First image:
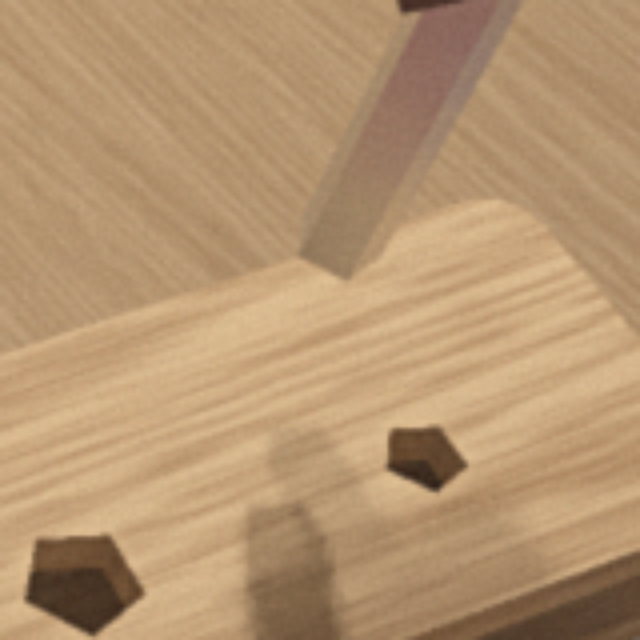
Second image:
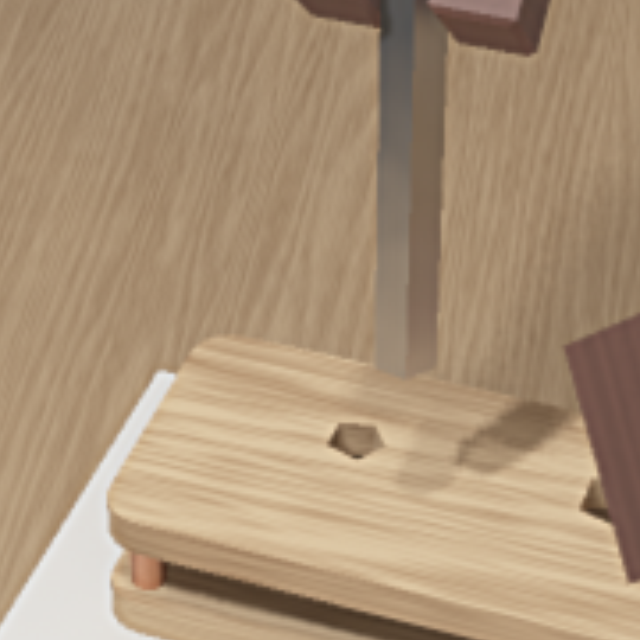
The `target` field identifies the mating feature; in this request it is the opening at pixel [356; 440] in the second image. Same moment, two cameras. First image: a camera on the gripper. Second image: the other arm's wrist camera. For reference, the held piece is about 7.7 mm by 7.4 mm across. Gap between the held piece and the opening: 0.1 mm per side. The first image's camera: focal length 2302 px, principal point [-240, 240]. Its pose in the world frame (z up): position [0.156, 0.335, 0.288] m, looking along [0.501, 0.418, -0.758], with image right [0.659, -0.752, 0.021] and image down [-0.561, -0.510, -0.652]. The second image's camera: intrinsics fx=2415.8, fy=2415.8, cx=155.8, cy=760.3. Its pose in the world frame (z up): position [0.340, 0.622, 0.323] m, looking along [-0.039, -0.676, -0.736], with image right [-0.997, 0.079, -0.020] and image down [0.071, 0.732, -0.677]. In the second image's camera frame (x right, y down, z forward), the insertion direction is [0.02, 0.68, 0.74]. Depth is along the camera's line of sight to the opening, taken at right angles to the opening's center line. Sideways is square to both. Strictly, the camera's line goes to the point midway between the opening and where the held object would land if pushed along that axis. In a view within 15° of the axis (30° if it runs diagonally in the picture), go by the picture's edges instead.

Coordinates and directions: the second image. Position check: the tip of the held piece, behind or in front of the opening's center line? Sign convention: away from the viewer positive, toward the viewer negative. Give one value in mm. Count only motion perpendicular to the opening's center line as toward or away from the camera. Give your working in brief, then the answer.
The second image: bottom at [405, 362], opening at [356, 440]
The first image: bottom at [336, 245], opening at [424, 456]
Let g be the gap along the axis, d the offset away from the second image's camera, and s the offset to the right in the second image
s ≈ 5.8 mm
In the second image it looks 9.9 mm out along the axis: 0.77 g + 0.64 d - 0.01 s = 9.9
In the first image it looks -13.8 mm across the axis (right is positive): 0.91 d - 0.4 s = -13.8
Solving: g = 23.4 mm, d = -12.6 mm
Final answer: -12.6

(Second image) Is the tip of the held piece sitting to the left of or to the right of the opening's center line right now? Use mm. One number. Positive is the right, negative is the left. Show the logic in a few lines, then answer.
Bottom at [405, 362], opening at [356, 440]
Gap along the axis ≈ 23.4 mm
Pushed straight in, it lands at [395, 503]
Its miss has a component of 42.8 px to the right
Scale that way ≈ 7.43 px/mm
Offset = 42.8 / 7.43 = 5.8 mm
Final answer: 5.8

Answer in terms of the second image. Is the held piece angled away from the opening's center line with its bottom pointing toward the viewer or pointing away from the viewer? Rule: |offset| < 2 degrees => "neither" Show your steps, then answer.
If it were straight, the held piece would be seen about 52° from end-on
It's seen about 58° from end-on
Its top leans 58 - 52 = 6° away from the viewer, so its bottom points toward the viewer
Final answer: Toward

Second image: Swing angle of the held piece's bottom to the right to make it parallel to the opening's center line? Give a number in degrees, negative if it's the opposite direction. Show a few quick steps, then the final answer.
Bottom at [405, 362]
30 mm back along its center line: [410, 143]
If it were straight, that would be at [419, 158]
The difference has a component of 9.7 px to the left
At about 8.55 px/mm, that's 9.7 / 8.55 = 1.1 mm
Its top leans asin(1.1 / 30) = 2° that way, so its bottom points to the right
Final answer: -2
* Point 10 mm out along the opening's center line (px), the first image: [450, 393]
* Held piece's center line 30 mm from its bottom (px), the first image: [455, 18]
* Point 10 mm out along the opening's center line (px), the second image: [359, 382]
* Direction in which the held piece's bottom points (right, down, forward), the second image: [0.05, 0.75, 0.65]
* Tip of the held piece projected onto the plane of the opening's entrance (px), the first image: [285, 402]
